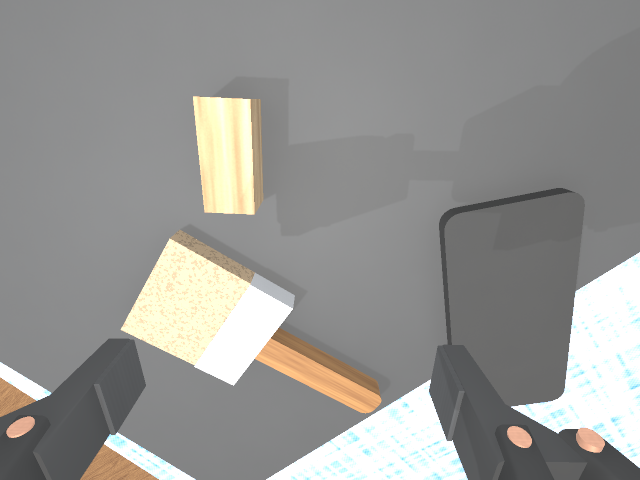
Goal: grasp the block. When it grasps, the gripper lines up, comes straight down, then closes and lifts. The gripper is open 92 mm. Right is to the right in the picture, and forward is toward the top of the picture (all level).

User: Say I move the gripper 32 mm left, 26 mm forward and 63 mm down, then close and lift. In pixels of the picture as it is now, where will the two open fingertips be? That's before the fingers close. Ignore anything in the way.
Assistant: (131, 217) and (329, 220)

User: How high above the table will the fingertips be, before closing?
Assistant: 15 mm

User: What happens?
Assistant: It's held firmly, and lifts cleanly.
